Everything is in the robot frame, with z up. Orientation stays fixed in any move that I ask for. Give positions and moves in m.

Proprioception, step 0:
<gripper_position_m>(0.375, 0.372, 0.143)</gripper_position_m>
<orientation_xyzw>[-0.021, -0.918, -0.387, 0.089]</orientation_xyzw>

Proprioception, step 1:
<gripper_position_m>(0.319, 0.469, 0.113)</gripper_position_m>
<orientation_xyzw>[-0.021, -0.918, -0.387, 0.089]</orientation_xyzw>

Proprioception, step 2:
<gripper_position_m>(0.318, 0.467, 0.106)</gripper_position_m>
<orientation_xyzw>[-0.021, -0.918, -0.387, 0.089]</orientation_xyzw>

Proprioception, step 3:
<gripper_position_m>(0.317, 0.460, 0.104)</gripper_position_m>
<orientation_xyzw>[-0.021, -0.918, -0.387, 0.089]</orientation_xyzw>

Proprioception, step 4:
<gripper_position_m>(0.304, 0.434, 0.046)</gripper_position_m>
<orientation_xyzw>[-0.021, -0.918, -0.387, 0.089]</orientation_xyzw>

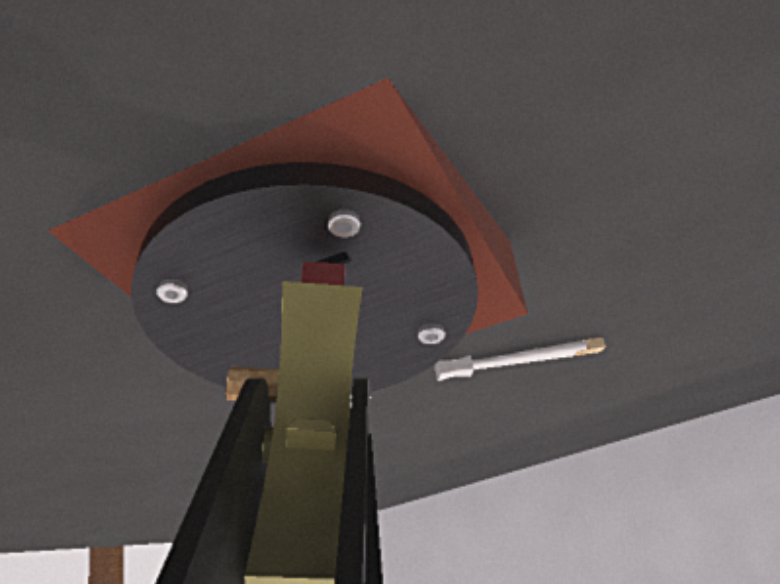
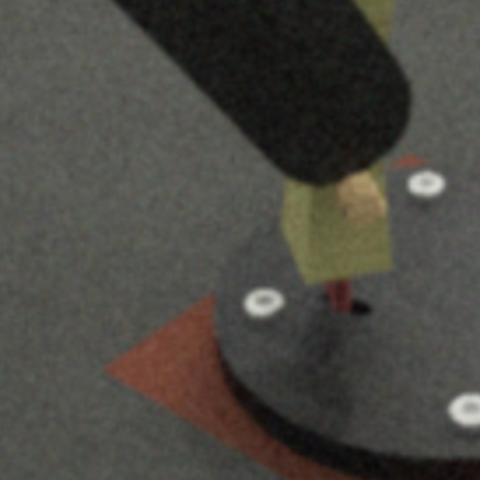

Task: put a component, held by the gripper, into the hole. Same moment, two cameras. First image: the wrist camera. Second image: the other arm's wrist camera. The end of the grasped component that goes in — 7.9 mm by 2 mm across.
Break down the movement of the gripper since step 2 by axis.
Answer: (-0.014, -0.033, -0.060)

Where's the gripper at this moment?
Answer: (0.304, 0.434, 0.046)

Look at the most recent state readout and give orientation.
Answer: [-0.021, -0.918, -0.387, 0.089]
